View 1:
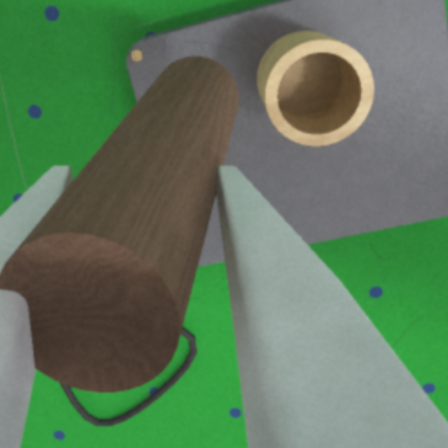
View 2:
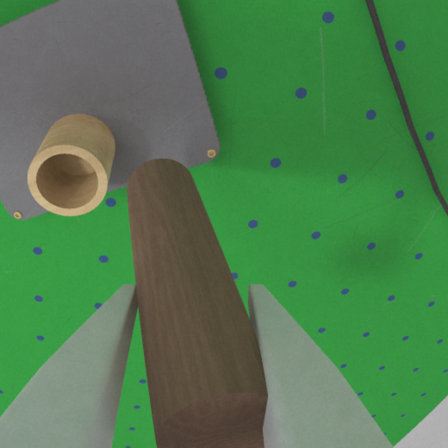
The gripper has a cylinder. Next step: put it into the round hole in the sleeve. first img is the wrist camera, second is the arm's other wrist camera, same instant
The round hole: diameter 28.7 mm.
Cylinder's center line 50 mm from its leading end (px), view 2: (177, 256)

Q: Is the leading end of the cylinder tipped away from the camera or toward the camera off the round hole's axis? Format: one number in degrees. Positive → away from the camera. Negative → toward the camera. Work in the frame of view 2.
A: 7

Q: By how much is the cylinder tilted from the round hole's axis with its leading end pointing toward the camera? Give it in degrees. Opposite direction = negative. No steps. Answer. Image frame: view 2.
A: -7
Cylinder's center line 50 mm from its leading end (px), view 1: (168, 153)
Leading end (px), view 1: (195, 99)
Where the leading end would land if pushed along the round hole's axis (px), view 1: (196, 92)
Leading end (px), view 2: (160, 189)
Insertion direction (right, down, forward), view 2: [-0.08, -0.69, 0.72]
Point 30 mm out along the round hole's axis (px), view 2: (53, 220)
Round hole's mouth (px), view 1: (319, 94)
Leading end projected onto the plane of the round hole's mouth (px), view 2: (161, 175)
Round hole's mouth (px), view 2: (66, 182)

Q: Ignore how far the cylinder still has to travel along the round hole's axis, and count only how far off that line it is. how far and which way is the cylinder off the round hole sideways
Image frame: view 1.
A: 42.4 mm left

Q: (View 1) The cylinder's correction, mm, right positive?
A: 42.4 mm
